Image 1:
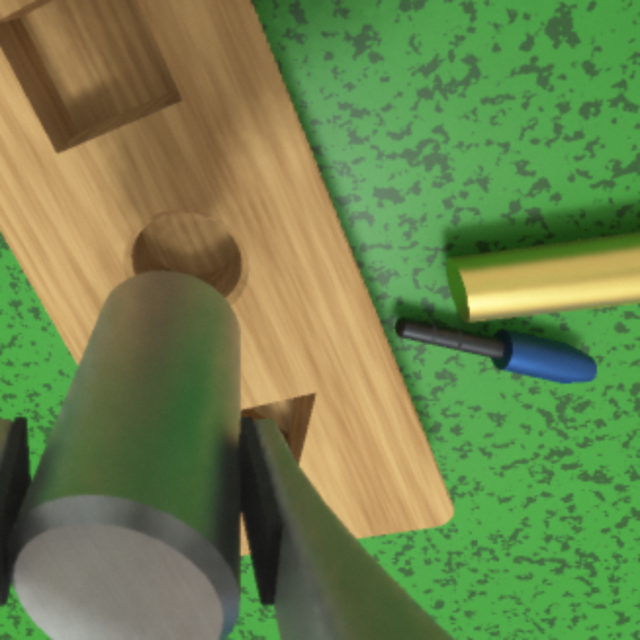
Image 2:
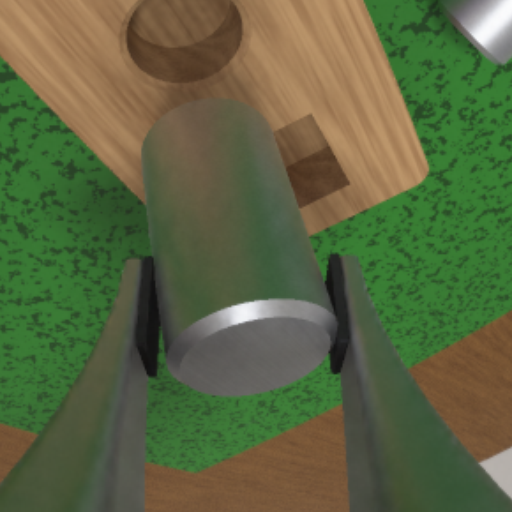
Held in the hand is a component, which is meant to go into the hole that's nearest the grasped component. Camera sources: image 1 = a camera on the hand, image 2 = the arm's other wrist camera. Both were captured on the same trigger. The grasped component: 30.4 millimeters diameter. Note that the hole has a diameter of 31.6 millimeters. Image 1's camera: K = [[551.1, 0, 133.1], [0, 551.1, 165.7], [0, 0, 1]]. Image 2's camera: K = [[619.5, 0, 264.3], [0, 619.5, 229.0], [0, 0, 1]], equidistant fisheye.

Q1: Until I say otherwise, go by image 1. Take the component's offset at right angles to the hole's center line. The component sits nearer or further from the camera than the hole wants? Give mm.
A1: Nearer, 6 mm.
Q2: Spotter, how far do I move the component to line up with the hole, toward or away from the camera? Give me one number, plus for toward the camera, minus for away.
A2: -6 mm
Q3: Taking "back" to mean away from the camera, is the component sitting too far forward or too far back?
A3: too far forward
